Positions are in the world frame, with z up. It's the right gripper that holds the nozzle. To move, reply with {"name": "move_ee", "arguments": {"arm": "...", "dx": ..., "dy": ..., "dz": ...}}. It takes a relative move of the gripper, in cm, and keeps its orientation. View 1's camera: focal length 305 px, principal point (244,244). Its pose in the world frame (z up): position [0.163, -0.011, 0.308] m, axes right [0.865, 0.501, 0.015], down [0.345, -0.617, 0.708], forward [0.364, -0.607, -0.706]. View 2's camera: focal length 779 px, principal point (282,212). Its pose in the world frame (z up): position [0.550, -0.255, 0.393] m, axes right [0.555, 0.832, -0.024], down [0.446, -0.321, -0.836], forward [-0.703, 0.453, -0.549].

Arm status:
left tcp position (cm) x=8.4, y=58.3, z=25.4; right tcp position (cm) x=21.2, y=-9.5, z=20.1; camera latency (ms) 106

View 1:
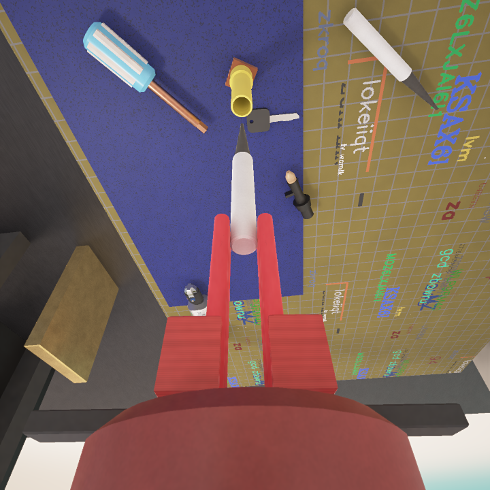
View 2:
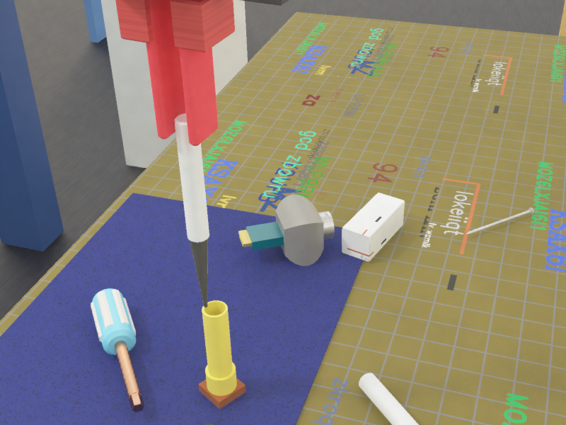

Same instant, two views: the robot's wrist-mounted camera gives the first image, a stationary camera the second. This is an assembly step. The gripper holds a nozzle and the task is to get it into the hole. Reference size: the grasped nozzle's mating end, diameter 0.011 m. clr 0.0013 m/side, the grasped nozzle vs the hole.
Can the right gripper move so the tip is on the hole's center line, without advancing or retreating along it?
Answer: {"name": "move_ee", "arguments": {"arm": "right", "dx": -0.5, "dy": 0.8, "dz": 0.0}}
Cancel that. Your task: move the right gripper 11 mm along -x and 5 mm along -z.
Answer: {"name": "move_ee", "arguments": {"arm": "right", "dx": -1.1, "dy": 0.0, "dz": -0.5}}
